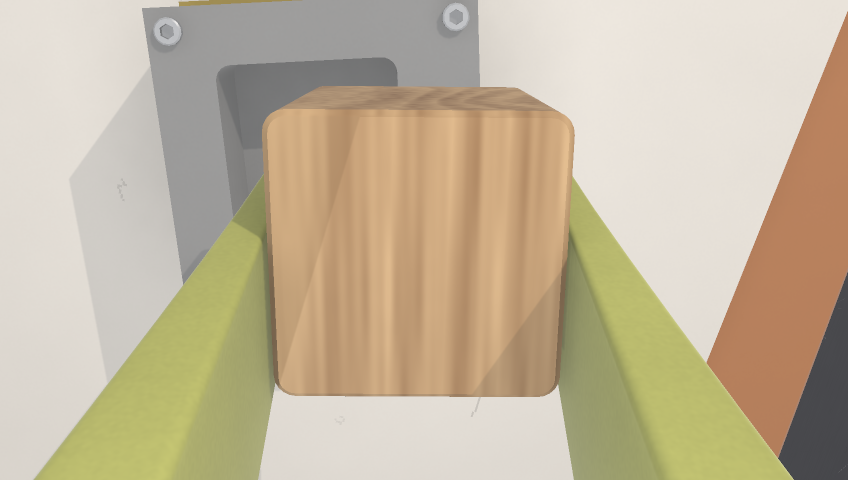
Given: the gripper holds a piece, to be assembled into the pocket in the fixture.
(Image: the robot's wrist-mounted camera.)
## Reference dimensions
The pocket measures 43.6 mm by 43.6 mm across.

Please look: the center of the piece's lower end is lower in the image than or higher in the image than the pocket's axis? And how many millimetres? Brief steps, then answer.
Leading end at x=418, y=194, pocket at x=313, y=151
Gap along the axis ≈ 39.3 mm
Pushed straight in, it lands at x=411, y=158
Its miss has a component of 8.0 px down in the image
Scale that way ≈ 3.97 px/mm
Offset = 8.0 / 3.97 = 2.0 mm
=> 2.0 mm lower
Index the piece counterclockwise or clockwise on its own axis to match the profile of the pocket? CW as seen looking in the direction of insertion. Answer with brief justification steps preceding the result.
Across its leading end, its midline runs from x=316, y=193 to x=519, y=194
Matched to the pocket, that would run from x=316, y=199 to x=519, y=189
So it's rolled about 3° clockwise
=> counterclockwise
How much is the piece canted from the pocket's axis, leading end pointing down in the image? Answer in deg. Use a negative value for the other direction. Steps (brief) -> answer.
Leading end at x=418, y=194
30 mm back along its center line: x=417, y=232
If it were straight, that would be at x=426, y=236
The difference has a component of 3.9 px up in the image
At about 5.9 px/mm, that's 3.9 / 5.9 = 0.7 mm
Its tail end leans asin(0.7 / 30) = 1° that way, so its leading end points down in the image
=> 1
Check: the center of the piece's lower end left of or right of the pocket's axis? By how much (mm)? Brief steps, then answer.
Leading end at x=418, y=194, pocket at x=313, y=151
Gap along the axis ≈ 39.3 mm
Pushed straight in, it lands at x=411, y=158
Its miss has a component of 97.1 px right
Scale that way ≈ 4.02 px/mm
Offset = 97.1 / 4.02 = 24.2 mm
=> 24.2 mm right
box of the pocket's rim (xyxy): [214, 56, 406, 240]
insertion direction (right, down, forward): [-0.05, -0.29, 0.96]
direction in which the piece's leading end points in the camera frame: [-0.01, -0.27, 0.96]
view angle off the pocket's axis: 11°
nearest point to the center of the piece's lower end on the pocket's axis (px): x=296, y=185
